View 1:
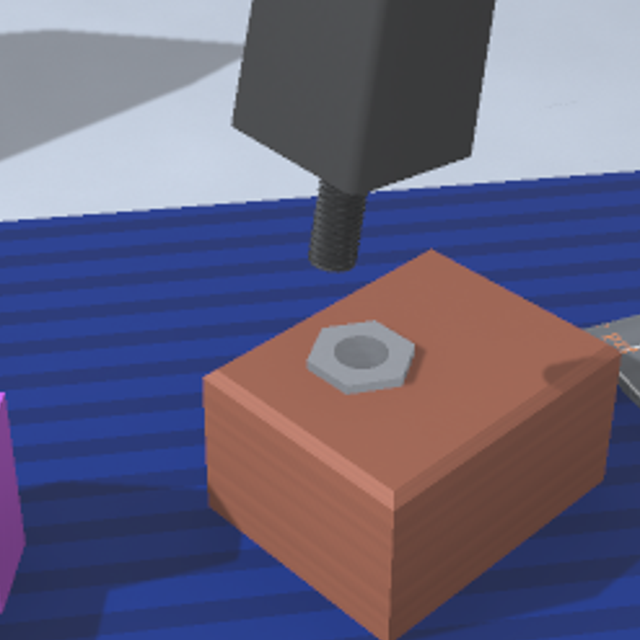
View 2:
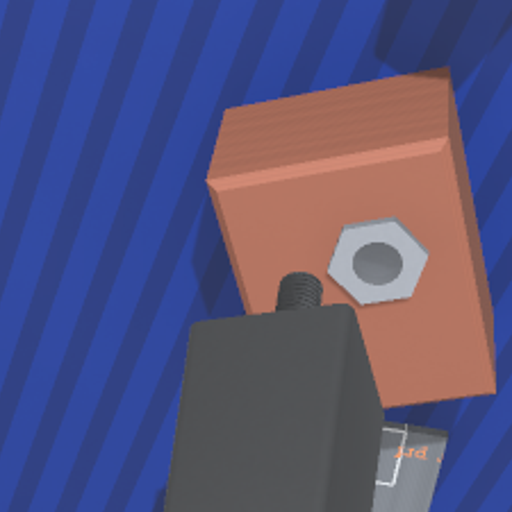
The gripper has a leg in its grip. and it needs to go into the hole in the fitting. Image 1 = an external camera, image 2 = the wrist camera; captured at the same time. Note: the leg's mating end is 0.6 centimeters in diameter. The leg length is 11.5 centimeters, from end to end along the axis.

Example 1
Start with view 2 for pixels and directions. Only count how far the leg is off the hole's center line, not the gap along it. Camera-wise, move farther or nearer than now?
Farther
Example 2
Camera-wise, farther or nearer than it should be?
Nearer
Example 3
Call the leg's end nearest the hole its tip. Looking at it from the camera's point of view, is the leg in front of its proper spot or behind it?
front
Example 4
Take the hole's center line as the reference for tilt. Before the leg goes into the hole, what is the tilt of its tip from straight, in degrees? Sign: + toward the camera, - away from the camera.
+8°
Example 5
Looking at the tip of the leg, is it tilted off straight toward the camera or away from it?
Toward
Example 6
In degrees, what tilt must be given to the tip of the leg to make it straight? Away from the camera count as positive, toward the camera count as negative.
+8°
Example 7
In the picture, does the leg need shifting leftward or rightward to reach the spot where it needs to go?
It needs shifting rightward.
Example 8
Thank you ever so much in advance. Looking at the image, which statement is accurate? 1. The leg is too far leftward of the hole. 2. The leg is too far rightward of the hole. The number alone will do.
1
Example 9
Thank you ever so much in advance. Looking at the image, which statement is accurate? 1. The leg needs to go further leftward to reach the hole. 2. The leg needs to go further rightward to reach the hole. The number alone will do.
2
